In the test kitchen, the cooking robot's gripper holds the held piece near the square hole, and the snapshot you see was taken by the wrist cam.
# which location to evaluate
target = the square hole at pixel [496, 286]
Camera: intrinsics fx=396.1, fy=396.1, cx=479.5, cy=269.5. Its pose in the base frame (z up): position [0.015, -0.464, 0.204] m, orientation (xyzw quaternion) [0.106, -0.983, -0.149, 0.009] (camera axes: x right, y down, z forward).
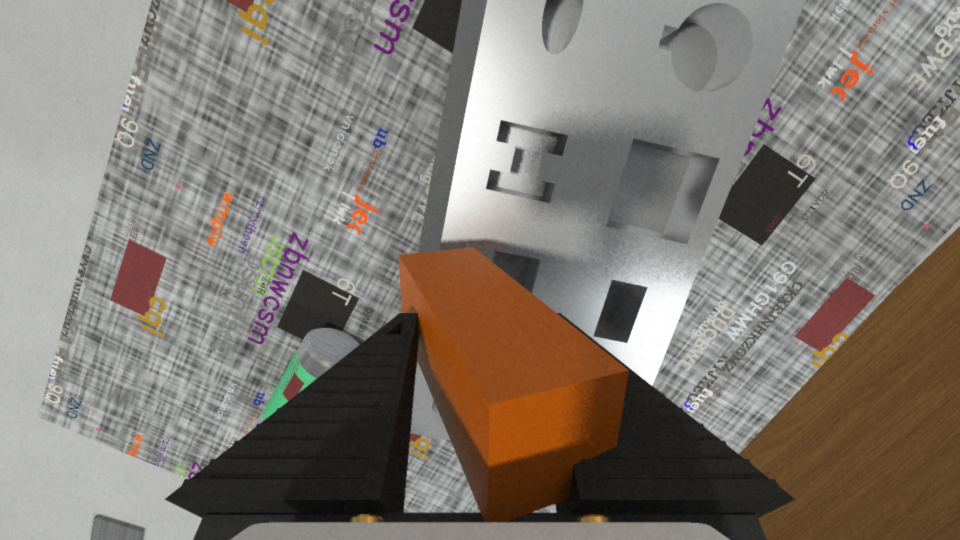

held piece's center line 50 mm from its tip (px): [491, 359]

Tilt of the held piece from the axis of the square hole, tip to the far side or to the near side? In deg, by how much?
0°

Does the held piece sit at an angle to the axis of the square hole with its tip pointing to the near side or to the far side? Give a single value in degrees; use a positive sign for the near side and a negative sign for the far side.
0

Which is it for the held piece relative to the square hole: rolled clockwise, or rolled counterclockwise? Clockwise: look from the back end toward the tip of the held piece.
counterclockwise

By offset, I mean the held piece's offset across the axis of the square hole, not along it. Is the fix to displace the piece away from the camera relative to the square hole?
Yes

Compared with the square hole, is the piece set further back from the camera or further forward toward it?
Further forward

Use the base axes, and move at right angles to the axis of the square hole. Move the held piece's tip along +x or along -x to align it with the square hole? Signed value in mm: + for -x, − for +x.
23.0

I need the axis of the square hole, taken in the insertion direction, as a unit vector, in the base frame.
[0.00, 0.00, -1.00]

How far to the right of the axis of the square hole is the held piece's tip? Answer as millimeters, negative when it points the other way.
-22.4

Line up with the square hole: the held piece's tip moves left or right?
right

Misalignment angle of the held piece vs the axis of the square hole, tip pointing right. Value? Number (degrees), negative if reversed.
-22

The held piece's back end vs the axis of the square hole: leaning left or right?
right

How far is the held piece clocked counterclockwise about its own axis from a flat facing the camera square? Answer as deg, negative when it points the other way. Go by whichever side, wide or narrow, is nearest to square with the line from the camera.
-32
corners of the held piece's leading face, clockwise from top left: [398, 254], [473, 247], [473, 314], [402, 326]
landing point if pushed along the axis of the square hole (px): [445, 265]

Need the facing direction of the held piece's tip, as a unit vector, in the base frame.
[0.37, 0.03, -0.93]

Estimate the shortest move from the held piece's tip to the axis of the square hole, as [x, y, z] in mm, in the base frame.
[-23.0, 4.4, 0.0]
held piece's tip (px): [438, 286]
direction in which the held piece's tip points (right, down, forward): [-0.36, -0.32, 0.88]
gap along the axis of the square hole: 26.7 mm

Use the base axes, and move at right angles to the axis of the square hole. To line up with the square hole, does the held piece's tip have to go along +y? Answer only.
yes
